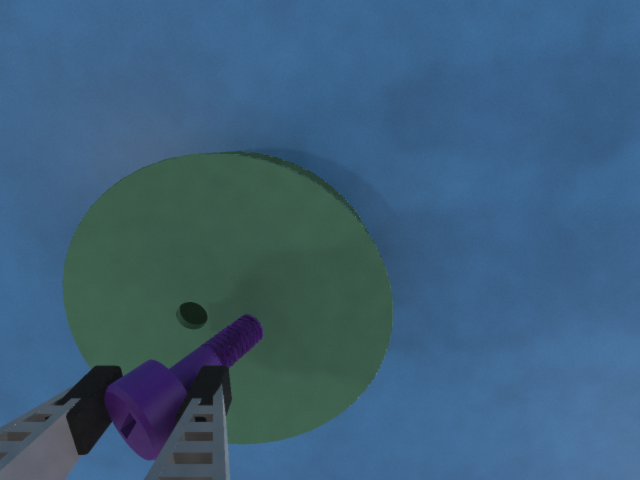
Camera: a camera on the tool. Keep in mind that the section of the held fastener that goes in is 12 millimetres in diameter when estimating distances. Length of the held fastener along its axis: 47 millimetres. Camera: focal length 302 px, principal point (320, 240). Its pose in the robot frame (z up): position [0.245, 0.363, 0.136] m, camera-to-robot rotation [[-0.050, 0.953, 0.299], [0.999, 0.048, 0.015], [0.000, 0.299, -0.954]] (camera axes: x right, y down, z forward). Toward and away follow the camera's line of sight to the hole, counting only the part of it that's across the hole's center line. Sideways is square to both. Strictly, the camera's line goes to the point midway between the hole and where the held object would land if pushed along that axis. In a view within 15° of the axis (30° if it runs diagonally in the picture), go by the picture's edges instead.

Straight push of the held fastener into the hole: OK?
Not yet. Tilt the held fastener's tail end 23.9 degrees right and 19.2 degrees to the near side, pivoting on its leading end. Move the held fastener 22.7 mm left and 13.7 mm to the far side. Then guide it straight in.
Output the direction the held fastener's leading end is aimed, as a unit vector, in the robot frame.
[-0.08, 0.50, -0.86]
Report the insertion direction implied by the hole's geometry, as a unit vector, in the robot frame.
[0.00, 0.00, -1.00]
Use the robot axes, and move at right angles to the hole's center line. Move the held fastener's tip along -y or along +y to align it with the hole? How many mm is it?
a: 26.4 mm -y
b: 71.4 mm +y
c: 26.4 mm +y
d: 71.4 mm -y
a
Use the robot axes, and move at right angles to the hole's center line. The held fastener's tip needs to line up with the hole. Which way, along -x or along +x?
+x
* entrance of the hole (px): (191, 315)
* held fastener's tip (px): (252, 327)
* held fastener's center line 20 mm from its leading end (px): (210, 360)
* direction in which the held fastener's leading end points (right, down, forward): [0.50, -0.31, 0.81]
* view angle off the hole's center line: 38.0 degrees
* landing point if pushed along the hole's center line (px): (256, 315)
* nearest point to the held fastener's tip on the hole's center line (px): (182, 327)
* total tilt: 30.3 degrees
